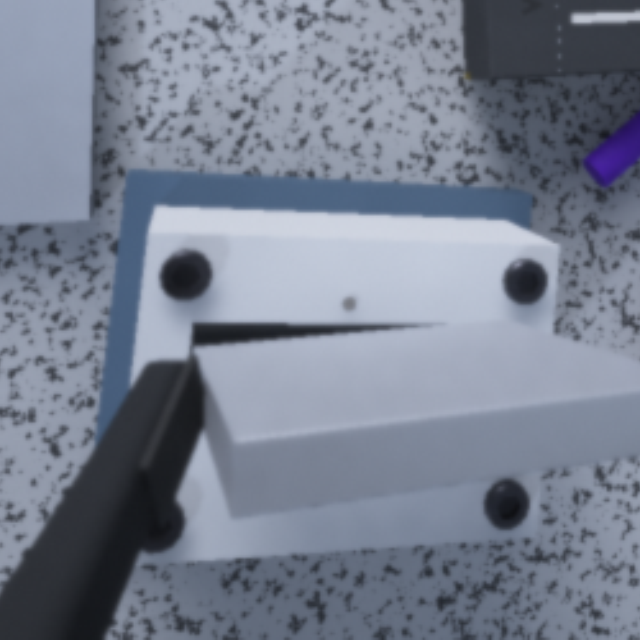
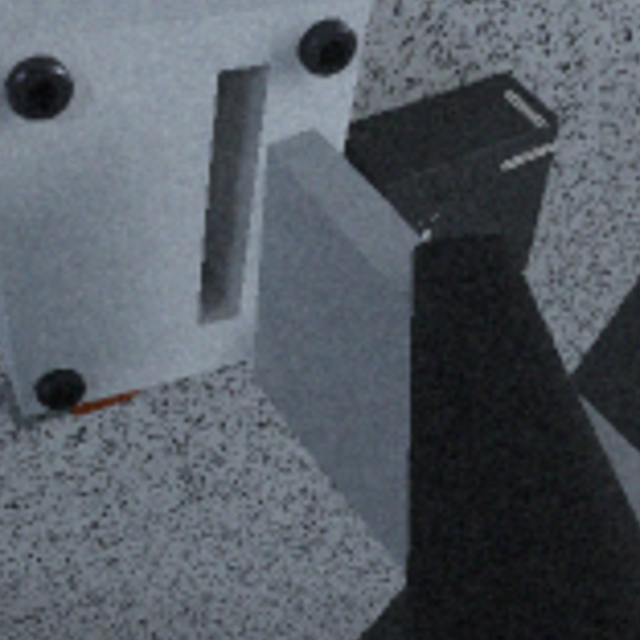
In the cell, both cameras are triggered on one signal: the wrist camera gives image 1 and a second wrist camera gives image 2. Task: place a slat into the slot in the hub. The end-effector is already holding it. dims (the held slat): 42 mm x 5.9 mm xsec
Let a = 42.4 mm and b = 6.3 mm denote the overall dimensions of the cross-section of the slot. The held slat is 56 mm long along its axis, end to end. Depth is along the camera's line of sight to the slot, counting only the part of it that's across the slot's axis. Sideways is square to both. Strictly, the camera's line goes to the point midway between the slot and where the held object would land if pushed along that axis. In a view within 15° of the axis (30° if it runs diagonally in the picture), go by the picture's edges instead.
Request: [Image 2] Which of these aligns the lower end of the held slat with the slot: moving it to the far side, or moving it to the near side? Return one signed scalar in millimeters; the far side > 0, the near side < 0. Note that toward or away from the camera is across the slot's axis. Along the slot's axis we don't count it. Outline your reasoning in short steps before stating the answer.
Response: Image 2: leading end at (279, 268), slot at (229, 210)
Image 1: leading end at (358, 354), slot at (345, 345)
Let g be the gap along the axis, d the offset away from image 2's camera, and s the offset to the right in image 2
s ≈ 1.3 mm
In image 2 it looks 8.9 mm out along the axis: 0.75 g + 0.67 d = 8.9
In image 1 it looks 0.9 mm across the axis (right is positive): 0.99 d + 0.11 s = 0.9
Solving: g = 11.2 mm, d = 0.8 mm
Answer: -0.8

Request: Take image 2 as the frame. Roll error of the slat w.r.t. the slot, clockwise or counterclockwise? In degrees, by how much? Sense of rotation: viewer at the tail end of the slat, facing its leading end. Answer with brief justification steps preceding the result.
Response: Across its leading end, its midline runs from (257, 278) to (300, 259)
Matched to the slot, that would run from (257, 276) to (299, 261)
So it's rolled about 5° counterclockwise
Answer: 5 degrees counterclockwise

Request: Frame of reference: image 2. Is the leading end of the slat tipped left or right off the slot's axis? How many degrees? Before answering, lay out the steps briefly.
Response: Leading end at (279, 268)
20 mm back along its center line: (381, 392)
If it were straight, that would be at (364, 395)
The difference has a component of 15.9 px right
At about 9.53 px/mm, that's 15.9 / 9.53 = 1.7 mm
Its tail end leans asin(1.7 / 20) = 5° that way, so its leading end points left
Answer: 5 degrees left

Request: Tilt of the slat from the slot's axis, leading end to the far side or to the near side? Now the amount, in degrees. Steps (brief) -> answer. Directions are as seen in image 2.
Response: Leading end at (279, 268)
20 mm back along its center line: (381, 392)
If it were straight, that would be at (364, 395)
The difference has a component of 7.6 px to the far side
At about 4.35 px/mm, that's 7.6 / 4.35 = 1.7 mm
Its tail end leans asin(1.7 / 20) = 5° that way, so its leading end points to the near side
Answer: 5 degrees to the near side

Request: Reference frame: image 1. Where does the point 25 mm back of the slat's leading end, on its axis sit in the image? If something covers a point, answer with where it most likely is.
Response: (402, 384)

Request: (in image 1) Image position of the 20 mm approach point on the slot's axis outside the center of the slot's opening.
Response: (367, 384)

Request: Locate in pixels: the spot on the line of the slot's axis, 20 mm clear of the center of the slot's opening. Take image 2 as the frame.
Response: (301, 324)

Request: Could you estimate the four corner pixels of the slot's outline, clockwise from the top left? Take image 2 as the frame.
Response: (218, 71), (270, 63), (239, 317), (197, 327)

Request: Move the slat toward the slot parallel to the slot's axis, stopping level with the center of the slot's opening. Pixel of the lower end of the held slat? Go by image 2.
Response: (240, 208)

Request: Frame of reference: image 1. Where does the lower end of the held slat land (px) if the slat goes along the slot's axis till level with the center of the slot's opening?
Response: (346, 335)

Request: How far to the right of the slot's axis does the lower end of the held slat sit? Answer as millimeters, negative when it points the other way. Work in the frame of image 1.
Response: 0.9

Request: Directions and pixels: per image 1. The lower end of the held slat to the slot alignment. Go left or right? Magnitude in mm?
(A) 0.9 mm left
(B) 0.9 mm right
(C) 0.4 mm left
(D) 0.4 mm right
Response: A

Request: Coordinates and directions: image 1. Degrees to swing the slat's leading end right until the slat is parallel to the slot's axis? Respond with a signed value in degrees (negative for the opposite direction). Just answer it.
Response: 6

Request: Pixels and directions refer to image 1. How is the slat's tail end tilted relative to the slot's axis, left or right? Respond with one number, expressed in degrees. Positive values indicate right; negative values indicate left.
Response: 6
